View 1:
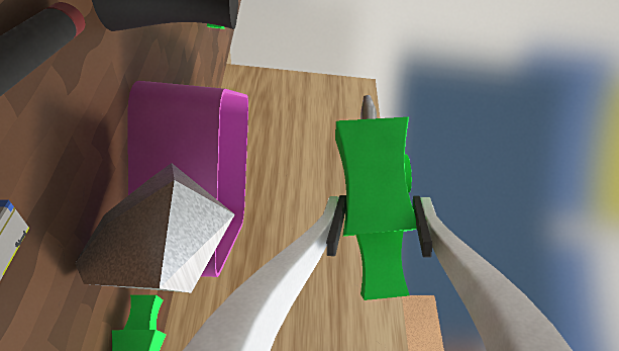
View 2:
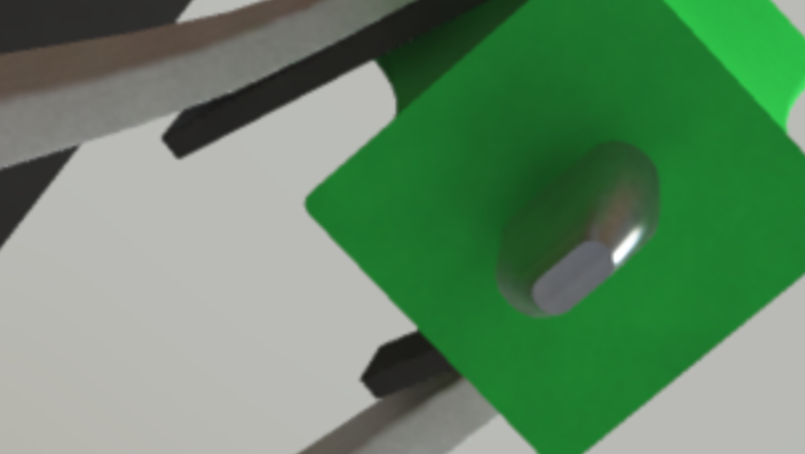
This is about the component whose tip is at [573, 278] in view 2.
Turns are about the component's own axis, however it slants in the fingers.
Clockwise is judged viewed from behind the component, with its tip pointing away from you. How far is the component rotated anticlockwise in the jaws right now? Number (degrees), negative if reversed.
-6

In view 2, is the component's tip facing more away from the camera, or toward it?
toward
